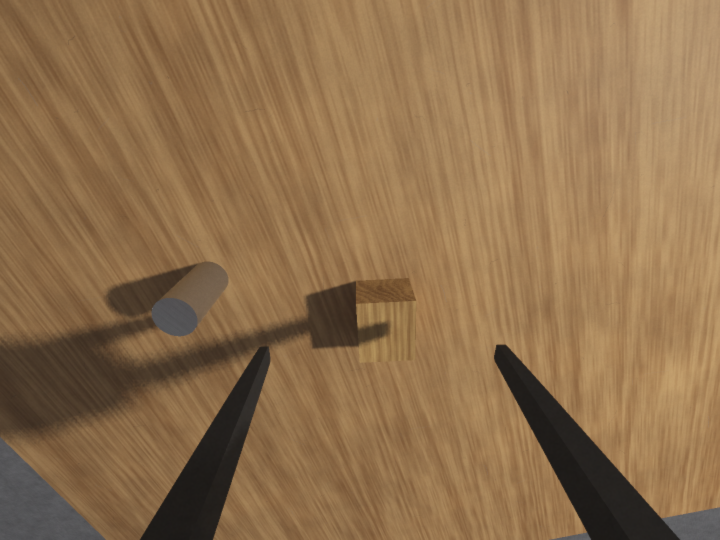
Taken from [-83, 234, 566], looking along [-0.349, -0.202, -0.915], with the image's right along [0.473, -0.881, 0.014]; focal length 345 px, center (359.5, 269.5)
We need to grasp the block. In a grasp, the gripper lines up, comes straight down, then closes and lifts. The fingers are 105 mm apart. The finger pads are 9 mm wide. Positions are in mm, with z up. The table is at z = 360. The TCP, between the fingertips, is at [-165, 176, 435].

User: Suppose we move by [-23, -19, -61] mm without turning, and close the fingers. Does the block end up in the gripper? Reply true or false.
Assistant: true

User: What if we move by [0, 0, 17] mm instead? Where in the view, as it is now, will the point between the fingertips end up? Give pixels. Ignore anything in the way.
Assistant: [385, 377]

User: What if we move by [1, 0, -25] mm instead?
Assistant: [380, 321]

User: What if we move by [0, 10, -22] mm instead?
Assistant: [363, 318]

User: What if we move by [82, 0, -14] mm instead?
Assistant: [477, 188]
